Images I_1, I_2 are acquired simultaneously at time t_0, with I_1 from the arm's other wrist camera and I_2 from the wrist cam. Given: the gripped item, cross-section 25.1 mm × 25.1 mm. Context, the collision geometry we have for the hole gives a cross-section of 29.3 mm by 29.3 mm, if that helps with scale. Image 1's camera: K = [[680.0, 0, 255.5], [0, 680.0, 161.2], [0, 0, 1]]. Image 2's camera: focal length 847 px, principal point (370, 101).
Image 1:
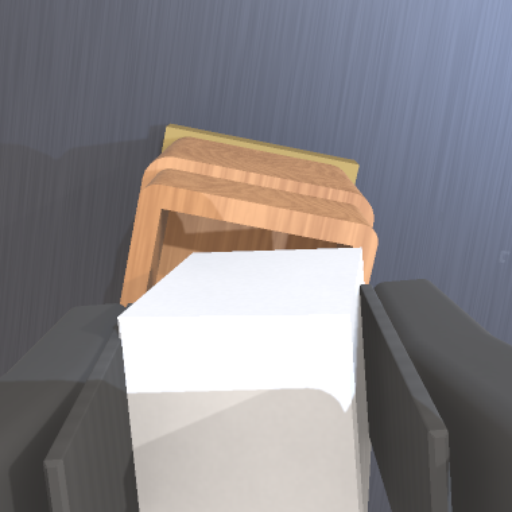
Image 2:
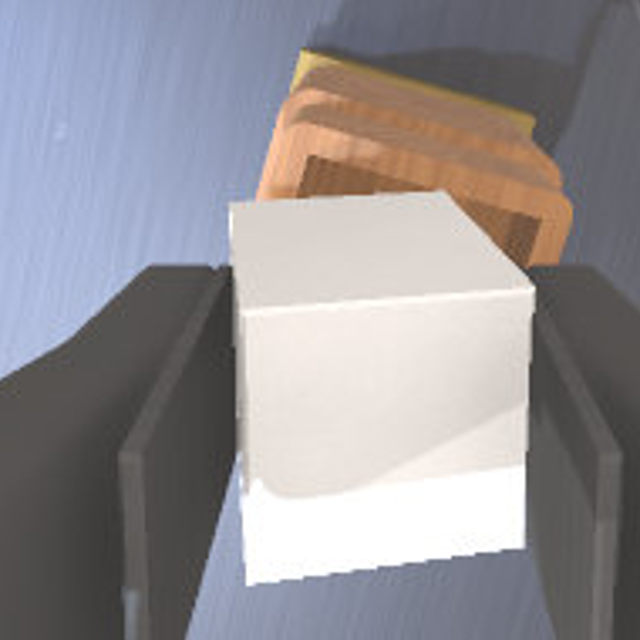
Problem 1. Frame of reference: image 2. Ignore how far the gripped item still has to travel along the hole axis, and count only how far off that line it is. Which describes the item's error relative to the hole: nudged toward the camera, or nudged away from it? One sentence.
It's nudged toward the camera.
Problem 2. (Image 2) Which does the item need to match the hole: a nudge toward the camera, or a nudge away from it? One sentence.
It needs a nudge away from the camera.
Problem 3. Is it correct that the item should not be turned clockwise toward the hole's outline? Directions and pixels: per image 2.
No
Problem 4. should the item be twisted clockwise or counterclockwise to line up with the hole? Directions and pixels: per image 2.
clockwise
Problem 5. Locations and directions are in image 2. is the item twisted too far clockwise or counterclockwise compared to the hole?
counterclockwise
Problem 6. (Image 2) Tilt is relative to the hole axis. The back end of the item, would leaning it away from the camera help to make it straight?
No
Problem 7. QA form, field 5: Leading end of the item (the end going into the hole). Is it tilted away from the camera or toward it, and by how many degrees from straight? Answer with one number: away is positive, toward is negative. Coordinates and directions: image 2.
-2°
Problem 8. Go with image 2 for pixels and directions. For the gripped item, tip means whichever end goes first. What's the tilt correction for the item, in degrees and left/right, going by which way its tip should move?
11° right
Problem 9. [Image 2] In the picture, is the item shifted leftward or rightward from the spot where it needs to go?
It's shifted leftward.
